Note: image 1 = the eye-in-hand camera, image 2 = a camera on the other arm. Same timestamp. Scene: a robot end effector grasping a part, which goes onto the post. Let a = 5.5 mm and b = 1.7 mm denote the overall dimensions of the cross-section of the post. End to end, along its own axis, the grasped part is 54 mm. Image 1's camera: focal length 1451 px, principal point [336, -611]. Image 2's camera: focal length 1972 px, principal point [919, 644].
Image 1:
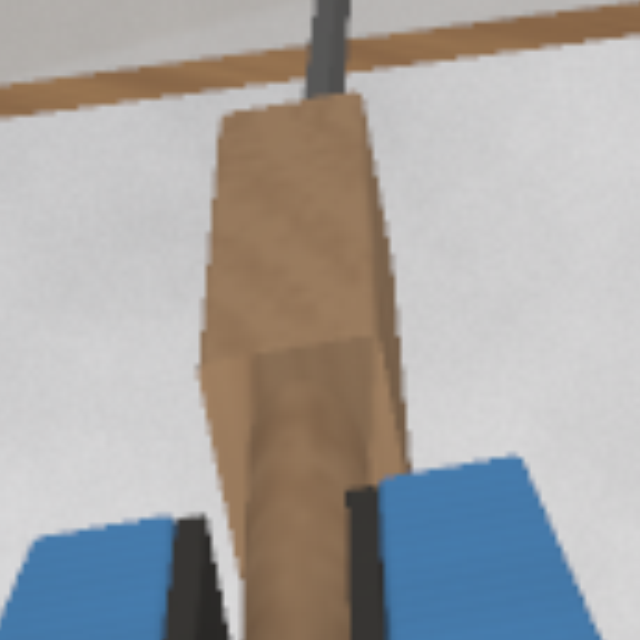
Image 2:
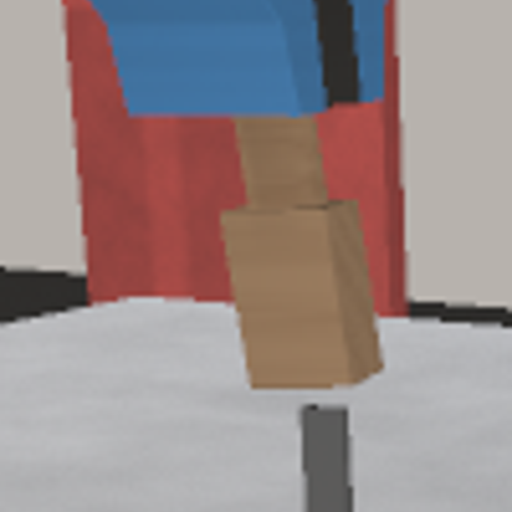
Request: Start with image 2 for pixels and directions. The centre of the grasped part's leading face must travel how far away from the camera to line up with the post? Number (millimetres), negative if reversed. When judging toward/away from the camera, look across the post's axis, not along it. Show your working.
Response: Image 2: leading end at [318, 380], post at [323, 407]
Image 1: leading end at [306, 190], post at [320, 146]
Let g be the gap along the axis, d the offset away from image 2's camera, and s the offset to the right in image 2
s ≈ -0.5 mm
In image 2 it looks 3.4 mm out along the axis: 0.98 g + 0.2 d = 3.4
In image 1 it looks -0.6 mm across the axis (right is positive): -0.75 d - 0.66 s = -0.6
Solving: g = 3.2 mm, d = 1.2 mm
Answer: -1.2

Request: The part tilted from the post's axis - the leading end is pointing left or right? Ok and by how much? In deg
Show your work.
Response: Leading end at [318, 380]
20 mm back along its center line: [290, 214]
If it were straight, that would be at [309, 213]
The difference has a component of 18.7 px left
At about 8.81 px/mm, that's 18.7 / 8.81 = 2.1 mm
Its tail end leans asin(2.1 / 20) = 6° that way, so its leading end points right
Answer: Right, 6°

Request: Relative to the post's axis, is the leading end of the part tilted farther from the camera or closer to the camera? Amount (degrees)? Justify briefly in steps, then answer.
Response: If it were straight, the part would be seen about 79° from end-on
It's seen about 79° from end-on
Its tail end leans 79 - 79 = 0°
Answer: 0°

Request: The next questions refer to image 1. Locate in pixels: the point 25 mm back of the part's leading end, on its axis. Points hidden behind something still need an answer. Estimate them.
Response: [309, 532]

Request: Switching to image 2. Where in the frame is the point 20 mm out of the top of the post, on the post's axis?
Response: [315, 241]

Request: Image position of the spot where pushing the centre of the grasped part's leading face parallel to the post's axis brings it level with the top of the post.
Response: [319, 405]

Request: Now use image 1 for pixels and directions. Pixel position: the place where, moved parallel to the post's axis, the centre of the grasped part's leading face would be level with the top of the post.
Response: [309, 163]
